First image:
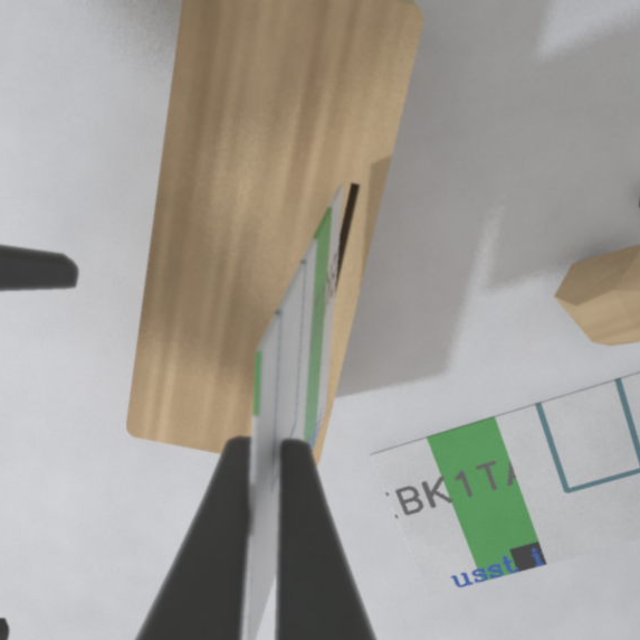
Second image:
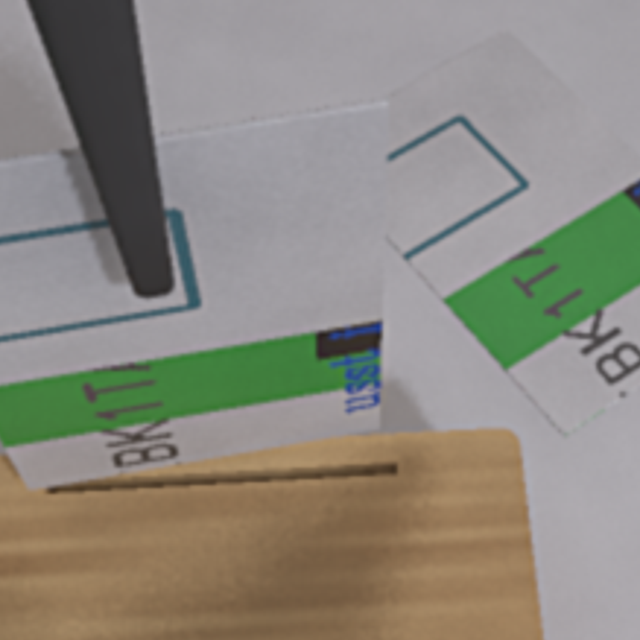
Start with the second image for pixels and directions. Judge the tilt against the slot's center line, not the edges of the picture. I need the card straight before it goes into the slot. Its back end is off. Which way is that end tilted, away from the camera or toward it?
Toward the camera.

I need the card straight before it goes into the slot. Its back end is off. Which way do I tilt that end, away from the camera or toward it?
Away from the camera.

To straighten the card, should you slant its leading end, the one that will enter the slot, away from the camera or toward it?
toward

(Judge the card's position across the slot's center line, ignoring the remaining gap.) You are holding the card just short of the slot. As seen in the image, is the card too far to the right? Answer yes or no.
No

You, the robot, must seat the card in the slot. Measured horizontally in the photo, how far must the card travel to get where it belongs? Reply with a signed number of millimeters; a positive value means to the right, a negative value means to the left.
+2 mm

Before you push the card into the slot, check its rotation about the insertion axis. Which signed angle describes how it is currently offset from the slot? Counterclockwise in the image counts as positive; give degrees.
+8°

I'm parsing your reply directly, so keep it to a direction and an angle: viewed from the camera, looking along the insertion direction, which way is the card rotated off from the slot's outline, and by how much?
counterclockwise 8°

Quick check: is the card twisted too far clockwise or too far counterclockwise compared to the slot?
counterclockwise
